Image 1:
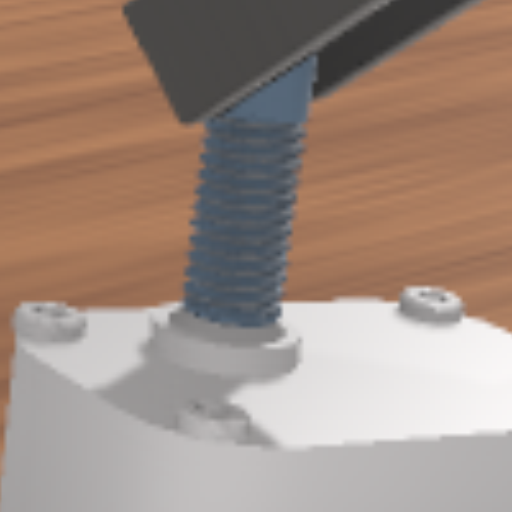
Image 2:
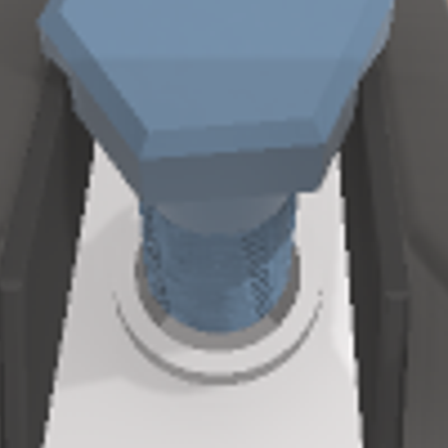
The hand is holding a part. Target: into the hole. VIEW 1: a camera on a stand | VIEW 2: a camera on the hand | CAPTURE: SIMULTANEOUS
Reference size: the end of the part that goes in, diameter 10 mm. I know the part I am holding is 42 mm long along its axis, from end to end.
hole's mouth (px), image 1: (227, 325)
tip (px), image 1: (230, 312)
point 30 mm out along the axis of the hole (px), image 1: (267, 19)
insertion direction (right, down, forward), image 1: [-0.19, 0.91, 0.38]
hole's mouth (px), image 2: (217, 270)
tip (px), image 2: (217, 266)
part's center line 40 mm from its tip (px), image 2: (217, 13)
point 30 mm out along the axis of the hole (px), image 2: (216, 98)
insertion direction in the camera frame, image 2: [0.02, 0.46, 0.89]
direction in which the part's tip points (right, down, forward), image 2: [0.01, 0.46, 0.89]
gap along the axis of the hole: 1.3 mm
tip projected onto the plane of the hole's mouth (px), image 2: (217, 272)
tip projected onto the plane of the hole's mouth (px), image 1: (228, 325)
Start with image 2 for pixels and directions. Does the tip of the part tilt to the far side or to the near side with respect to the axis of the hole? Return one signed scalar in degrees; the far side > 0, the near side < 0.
0
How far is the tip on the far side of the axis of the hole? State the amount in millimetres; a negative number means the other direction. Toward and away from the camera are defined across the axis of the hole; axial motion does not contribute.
-0.2
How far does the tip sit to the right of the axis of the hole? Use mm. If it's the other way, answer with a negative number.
0.0
